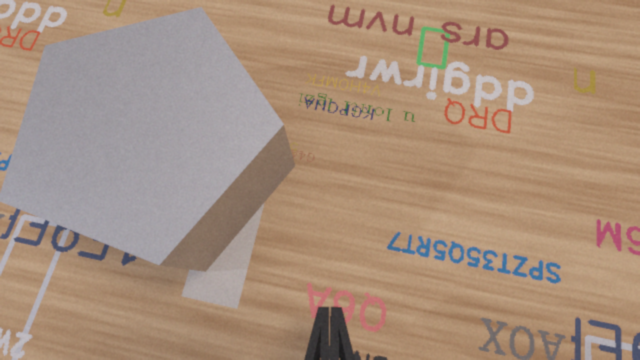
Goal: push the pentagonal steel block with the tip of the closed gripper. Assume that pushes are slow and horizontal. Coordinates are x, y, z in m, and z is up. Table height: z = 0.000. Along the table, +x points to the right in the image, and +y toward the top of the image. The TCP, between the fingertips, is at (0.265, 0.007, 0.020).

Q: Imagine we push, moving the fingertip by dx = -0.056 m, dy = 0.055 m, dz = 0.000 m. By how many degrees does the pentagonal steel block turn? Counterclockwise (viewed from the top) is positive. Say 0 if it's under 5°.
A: 0

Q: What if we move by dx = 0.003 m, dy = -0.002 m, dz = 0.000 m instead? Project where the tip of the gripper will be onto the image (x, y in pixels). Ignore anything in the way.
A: (339, 327)

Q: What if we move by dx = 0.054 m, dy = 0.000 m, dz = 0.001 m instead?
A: (524, 320)
